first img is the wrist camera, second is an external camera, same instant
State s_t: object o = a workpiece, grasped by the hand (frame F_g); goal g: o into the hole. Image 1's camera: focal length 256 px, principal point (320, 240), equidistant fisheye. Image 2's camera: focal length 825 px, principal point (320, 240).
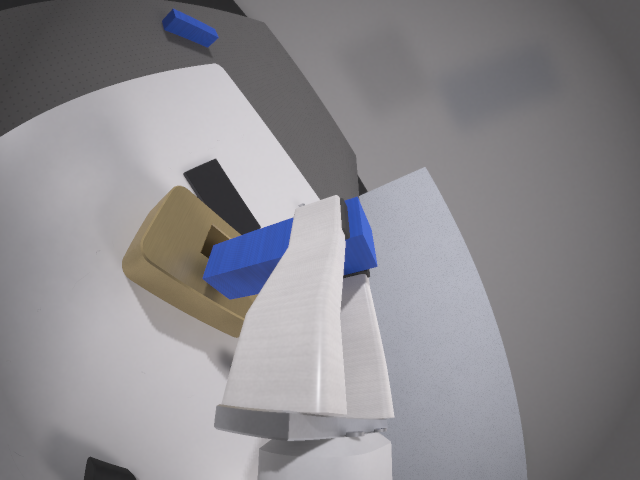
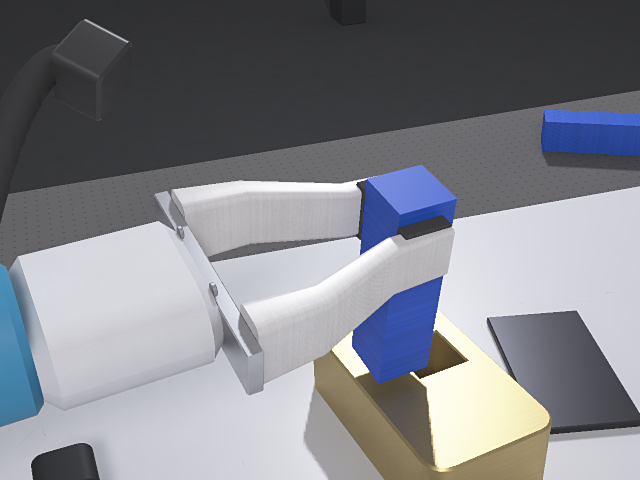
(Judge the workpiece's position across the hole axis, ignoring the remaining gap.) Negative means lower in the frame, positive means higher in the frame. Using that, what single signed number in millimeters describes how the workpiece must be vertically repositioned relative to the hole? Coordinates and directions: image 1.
+14.6 mm
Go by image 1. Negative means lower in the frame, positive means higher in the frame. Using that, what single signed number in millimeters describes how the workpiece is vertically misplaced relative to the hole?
-14.6 mm
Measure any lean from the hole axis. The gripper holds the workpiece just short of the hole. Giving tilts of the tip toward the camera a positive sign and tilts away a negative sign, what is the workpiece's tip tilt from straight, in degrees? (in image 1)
+5°
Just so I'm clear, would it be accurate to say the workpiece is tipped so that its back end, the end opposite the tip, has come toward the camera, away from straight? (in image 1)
No
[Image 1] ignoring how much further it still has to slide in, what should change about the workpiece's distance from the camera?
make it farther
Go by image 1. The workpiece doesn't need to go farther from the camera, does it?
Yes, it does.
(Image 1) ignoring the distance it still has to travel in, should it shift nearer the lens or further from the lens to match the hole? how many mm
further from the lens, 17.5 mm
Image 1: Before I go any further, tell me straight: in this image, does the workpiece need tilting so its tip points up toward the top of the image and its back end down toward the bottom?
No
